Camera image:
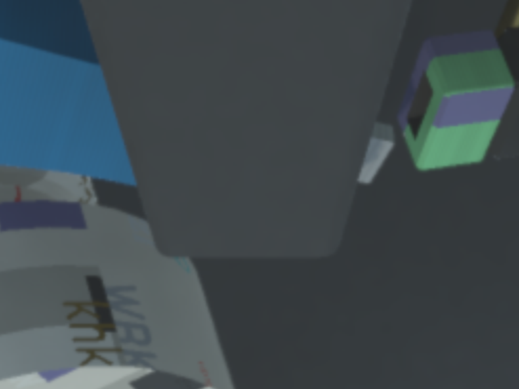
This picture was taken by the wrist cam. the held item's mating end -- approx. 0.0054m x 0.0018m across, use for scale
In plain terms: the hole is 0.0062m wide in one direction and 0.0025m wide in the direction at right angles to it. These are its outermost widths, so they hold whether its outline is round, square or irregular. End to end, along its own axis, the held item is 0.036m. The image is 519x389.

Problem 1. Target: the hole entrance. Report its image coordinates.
[419, 105]

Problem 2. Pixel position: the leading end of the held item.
[381, 155]

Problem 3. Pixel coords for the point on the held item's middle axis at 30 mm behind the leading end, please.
[34, 74]

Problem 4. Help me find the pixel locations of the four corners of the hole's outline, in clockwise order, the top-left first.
[424, 68], [433, 92], [415, 141], [406, 118]

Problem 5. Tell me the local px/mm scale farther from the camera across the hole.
4.7

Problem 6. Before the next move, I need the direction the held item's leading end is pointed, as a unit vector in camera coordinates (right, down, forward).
[0.95, 0.13, 0.29]

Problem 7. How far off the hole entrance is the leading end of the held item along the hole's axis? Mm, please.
3.3 mm

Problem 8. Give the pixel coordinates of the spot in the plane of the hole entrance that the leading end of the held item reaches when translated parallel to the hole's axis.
[417, 150]

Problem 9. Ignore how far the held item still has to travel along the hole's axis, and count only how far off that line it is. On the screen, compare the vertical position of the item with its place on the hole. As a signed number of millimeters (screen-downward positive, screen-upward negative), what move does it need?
-3.6 mm

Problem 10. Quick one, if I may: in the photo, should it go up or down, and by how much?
Up, 3.6 mm

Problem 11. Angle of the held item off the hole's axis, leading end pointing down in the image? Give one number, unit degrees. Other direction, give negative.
19.1

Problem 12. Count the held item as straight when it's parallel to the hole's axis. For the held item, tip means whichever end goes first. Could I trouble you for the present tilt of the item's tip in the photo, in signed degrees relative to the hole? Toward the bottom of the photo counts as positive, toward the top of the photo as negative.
+19.1°

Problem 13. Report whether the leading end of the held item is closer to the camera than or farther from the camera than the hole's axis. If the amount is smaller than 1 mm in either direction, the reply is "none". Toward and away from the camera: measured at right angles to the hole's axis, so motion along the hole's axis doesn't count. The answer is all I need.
Farther

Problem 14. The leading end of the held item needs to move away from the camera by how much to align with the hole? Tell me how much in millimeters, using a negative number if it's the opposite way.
-1.4

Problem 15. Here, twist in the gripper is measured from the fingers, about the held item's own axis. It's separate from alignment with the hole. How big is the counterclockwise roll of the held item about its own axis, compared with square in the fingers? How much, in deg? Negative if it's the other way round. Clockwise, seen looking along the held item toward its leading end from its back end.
0.0

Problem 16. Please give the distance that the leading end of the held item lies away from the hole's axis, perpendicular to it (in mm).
3.8 mm
